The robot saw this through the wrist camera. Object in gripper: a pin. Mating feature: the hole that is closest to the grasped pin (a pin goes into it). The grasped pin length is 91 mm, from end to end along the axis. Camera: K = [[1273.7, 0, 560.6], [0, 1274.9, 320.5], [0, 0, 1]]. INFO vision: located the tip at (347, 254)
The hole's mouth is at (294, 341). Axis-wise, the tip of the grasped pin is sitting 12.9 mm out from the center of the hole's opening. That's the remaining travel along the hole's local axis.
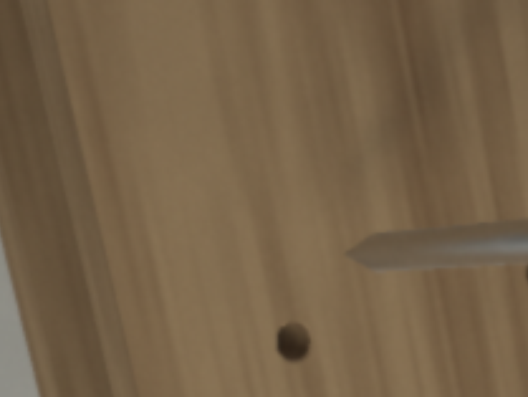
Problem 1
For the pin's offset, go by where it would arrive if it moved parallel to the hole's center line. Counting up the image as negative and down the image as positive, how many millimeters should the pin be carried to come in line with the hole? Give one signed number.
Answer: +9 mm

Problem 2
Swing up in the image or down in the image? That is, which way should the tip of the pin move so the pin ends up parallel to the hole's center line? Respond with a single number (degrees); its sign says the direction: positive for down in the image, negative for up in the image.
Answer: 0

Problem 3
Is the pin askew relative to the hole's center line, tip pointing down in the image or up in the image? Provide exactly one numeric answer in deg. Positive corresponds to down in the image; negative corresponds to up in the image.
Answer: 0

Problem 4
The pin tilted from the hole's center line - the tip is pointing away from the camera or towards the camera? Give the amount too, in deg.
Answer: 0°

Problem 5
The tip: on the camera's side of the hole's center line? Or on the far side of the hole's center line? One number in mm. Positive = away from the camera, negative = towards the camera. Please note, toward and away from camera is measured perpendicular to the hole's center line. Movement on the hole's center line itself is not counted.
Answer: -1

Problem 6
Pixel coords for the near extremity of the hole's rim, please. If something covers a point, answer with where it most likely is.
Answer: (277, 342)

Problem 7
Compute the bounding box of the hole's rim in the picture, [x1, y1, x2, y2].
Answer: [277, 322, 311, 360]

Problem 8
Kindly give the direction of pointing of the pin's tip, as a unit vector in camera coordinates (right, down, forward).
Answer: [-0.65, 0.00, 0.76]

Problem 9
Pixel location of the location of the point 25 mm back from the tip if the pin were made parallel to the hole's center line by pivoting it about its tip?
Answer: (500, 243)

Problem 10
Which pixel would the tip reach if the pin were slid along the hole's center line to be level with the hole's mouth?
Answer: (284, 259)
